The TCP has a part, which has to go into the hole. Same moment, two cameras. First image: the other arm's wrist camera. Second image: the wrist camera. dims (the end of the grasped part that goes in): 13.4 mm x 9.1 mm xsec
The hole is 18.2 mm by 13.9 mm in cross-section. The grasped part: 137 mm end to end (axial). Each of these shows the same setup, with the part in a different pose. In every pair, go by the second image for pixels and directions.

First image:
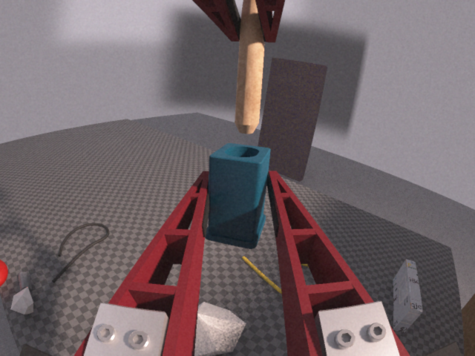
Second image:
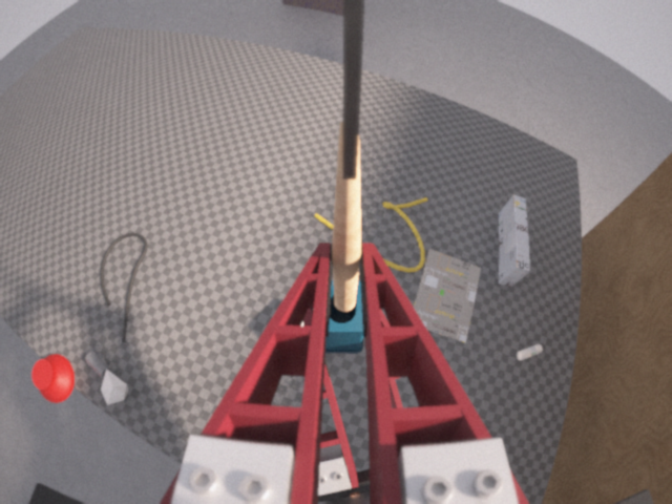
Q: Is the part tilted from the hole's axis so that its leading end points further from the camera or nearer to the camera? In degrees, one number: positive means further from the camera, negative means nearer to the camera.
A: 0
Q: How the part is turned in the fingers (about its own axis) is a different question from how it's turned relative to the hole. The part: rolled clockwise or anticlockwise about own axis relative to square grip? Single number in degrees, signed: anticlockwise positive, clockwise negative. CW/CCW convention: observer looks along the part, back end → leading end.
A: 0
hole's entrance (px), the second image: (341, 305)
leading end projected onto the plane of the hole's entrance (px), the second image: (344, 307)

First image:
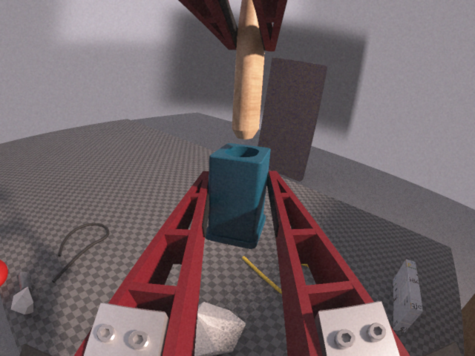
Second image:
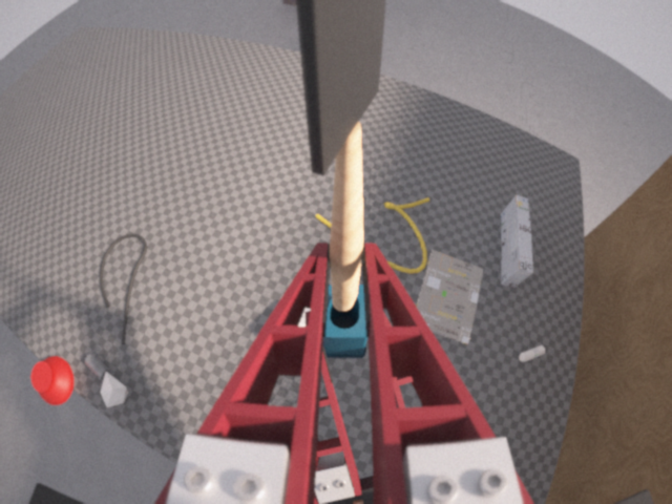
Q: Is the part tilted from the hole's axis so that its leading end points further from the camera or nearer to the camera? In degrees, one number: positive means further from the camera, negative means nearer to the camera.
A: 0
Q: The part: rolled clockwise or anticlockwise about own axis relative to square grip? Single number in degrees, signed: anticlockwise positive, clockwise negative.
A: -23
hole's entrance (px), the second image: (344, 310)
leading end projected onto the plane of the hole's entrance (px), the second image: (344, 304)

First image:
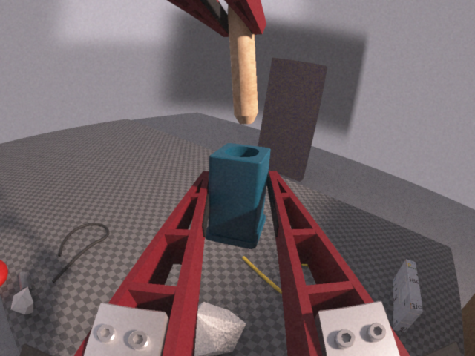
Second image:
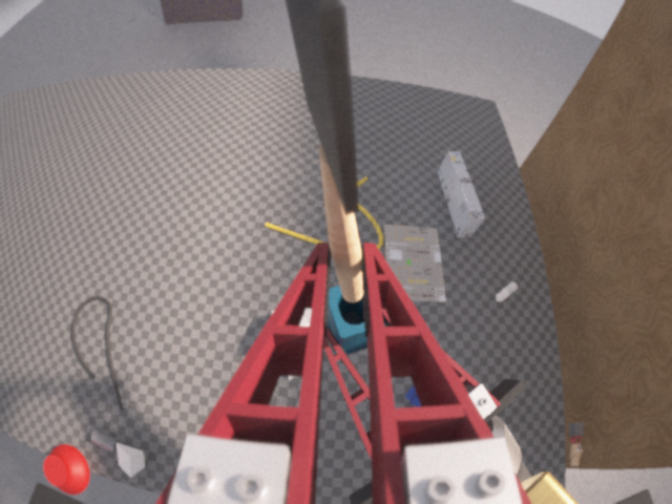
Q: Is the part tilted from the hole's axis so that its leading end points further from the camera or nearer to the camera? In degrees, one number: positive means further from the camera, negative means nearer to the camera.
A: 6
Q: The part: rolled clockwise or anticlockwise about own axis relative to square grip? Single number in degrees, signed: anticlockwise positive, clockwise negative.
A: 17
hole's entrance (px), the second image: (353, 307)
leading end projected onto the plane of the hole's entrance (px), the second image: (350, 299)

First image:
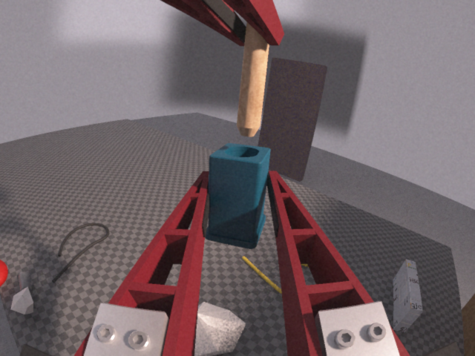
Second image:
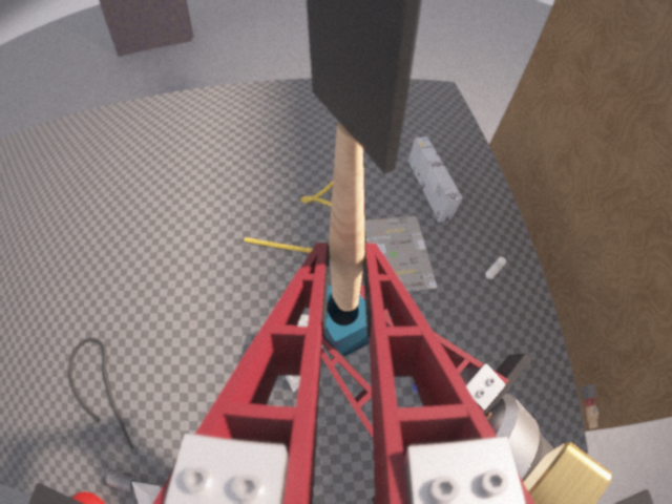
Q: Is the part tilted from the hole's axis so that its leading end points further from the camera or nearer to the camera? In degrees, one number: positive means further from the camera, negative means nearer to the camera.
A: -1
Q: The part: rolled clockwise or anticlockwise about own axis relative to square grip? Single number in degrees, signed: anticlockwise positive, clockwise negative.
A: 30
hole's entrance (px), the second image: (341, 307)
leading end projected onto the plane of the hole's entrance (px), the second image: (345, 305)

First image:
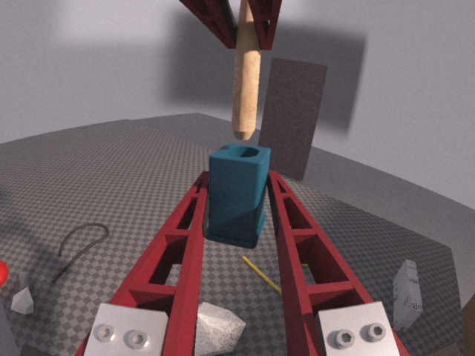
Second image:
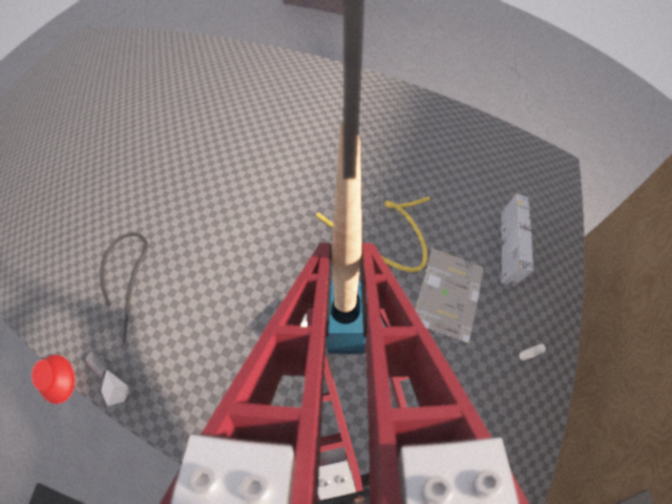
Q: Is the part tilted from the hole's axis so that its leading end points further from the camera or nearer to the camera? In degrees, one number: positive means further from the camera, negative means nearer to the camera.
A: 0
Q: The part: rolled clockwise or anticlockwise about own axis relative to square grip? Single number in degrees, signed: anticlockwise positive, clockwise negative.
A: 0
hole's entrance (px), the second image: (345, 305)
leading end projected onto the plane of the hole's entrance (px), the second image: (344, 304)

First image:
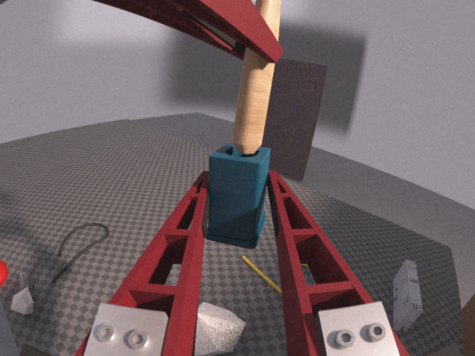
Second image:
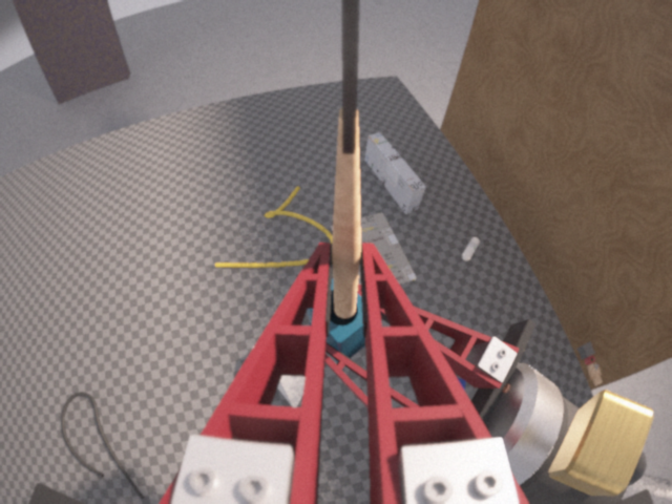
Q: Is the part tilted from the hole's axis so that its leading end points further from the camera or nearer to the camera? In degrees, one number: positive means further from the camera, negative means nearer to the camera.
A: -5
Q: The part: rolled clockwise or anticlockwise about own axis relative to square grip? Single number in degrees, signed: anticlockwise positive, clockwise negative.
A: 0
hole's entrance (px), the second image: (339, 307)
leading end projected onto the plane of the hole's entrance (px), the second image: (345, 308)
